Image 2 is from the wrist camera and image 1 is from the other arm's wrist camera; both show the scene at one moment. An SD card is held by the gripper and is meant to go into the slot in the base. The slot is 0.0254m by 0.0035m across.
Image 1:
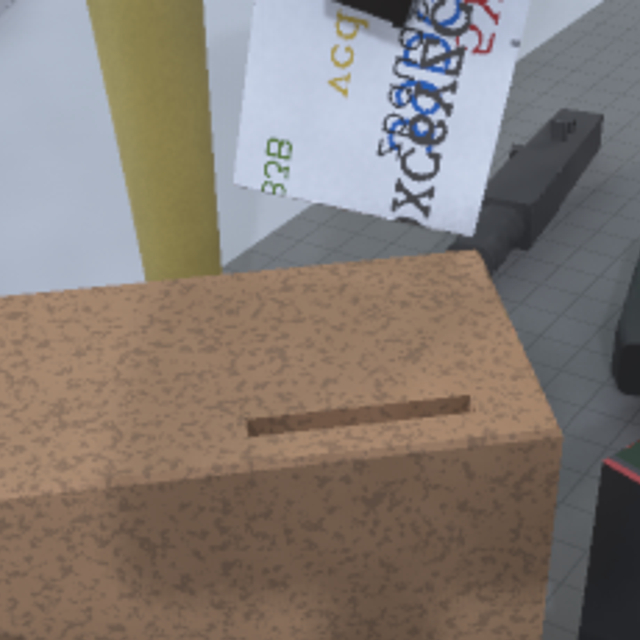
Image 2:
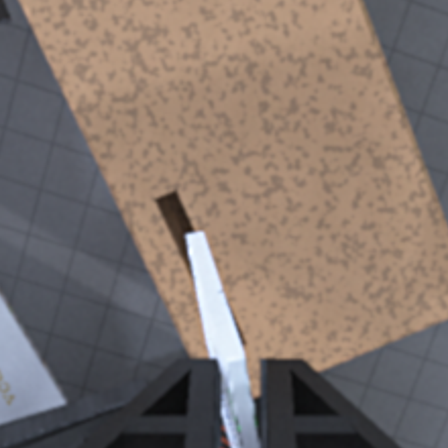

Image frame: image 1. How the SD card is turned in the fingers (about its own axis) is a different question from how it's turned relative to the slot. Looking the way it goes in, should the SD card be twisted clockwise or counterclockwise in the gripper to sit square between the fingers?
It should be twisted clockwise in the gripper.
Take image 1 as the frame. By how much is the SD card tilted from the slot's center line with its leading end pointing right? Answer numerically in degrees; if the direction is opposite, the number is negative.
-12
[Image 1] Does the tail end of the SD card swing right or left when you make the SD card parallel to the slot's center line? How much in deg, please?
Left, 12 degrees
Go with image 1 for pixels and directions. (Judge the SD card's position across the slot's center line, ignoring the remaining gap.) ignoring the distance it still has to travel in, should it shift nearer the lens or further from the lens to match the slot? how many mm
nearer the lens, 2 mm
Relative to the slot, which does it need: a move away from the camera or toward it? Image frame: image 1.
toward
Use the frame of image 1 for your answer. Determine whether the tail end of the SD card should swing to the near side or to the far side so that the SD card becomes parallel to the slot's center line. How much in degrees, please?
Near side, 6 degrees
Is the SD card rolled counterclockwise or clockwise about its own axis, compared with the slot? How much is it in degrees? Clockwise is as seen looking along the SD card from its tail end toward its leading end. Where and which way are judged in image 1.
Clockwise, 14 degrees
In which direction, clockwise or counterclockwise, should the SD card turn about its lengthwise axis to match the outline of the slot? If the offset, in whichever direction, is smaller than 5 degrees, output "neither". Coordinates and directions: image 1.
Counterclockwise
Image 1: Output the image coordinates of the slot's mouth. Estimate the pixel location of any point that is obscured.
(360, 415)
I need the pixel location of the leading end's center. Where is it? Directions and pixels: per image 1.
(354, 208)
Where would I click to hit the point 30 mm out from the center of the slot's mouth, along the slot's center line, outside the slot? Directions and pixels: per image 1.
(352, 142)
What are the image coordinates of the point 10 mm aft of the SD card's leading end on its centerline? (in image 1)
(373, 102)
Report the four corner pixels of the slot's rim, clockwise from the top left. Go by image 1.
(245, 419), (469, 394), (476, 412), (248, 437)
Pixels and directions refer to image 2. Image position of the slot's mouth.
(201, 273)
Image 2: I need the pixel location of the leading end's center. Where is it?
(210, 316)
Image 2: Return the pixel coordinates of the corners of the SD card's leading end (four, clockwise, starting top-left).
(185, 234), (202, 230), (232, 392), (217, 395)
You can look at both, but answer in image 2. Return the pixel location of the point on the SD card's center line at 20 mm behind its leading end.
(234, 396)
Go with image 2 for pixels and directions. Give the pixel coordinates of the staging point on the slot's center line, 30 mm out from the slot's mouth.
(194, 338)
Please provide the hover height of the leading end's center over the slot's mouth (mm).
23 mm
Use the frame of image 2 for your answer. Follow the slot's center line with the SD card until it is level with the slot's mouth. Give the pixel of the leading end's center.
(213, 270)
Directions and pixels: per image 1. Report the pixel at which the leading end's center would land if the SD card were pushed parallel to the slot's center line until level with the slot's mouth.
(360, 406)
